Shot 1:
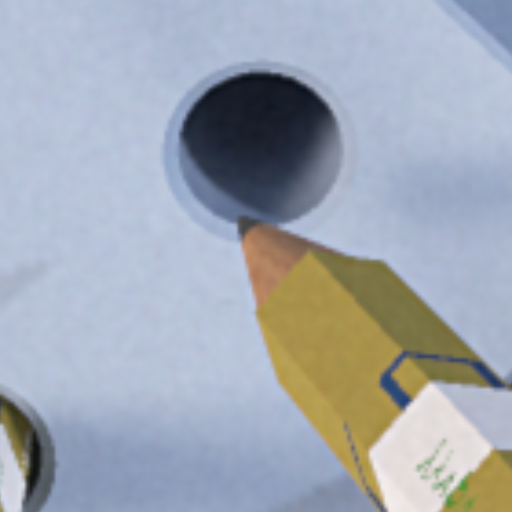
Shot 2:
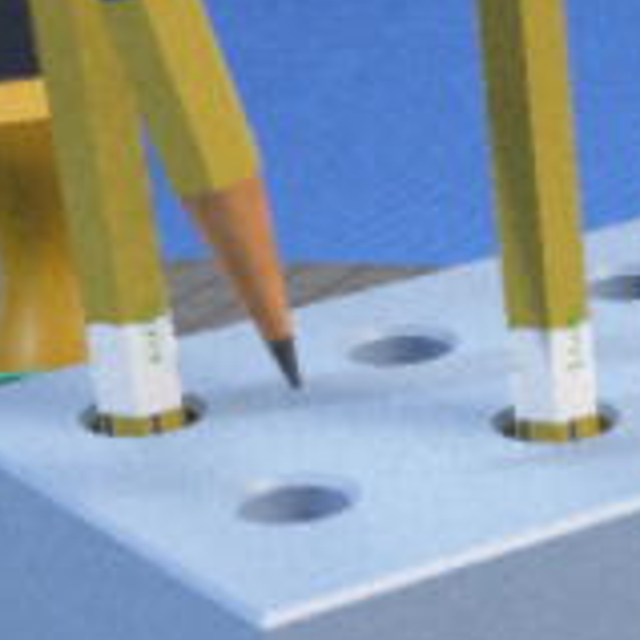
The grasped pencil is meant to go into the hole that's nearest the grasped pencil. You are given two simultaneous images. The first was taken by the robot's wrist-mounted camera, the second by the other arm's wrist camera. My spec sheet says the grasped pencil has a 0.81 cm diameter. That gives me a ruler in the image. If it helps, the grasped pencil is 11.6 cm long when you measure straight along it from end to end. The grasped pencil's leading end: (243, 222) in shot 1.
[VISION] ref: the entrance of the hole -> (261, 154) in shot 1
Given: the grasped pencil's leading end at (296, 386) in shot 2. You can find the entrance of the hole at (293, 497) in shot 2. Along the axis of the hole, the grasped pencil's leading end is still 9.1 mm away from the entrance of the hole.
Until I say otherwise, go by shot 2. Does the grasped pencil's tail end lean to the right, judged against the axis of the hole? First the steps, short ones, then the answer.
Leading end at (296, 386)
20 mm back along its center line: (205, 147)
If it were straight, that would be at (263, 140)
The difference has a component of 58.9 px to the left
At about 12.99 px/mm, that's 58.9 / 12.99 = 4.5 mm
Its tail end leans asin(4.5 / 20) = 13° that way, so its leading end points to the right
So: No
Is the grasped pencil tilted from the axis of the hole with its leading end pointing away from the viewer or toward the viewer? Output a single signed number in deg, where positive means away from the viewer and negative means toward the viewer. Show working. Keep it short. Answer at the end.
If it were straight, the grasped pencil would be seen about 71° from end-on
It's seen about 75° from end-on
Its tail end leans 75 - 71 = 4° away from the viewer, so its leading end points toward the viewer
So: -4
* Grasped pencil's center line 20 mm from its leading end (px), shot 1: (346, 338)
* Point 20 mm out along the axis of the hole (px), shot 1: (268, 263)
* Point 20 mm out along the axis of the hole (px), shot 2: (260, 260)
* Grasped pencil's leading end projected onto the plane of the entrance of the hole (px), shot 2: (311, 492)
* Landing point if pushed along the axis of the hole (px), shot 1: (241, 174)
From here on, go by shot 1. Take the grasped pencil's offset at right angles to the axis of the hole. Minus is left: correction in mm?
1.2 mm
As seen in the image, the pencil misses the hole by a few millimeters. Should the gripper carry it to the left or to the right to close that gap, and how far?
To the right, 1.2 mm
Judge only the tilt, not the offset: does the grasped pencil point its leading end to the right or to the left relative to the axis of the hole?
Left
